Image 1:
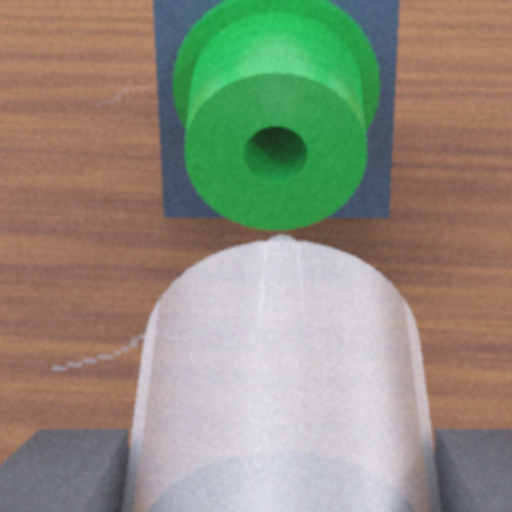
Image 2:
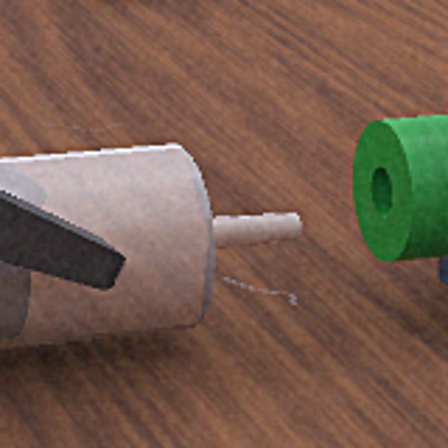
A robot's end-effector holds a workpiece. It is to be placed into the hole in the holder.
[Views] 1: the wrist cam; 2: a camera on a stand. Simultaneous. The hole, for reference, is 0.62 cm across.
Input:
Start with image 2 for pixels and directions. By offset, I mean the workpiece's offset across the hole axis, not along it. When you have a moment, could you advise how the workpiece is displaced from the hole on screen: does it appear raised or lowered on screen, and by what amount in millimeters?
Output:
Lowered, 3 mm
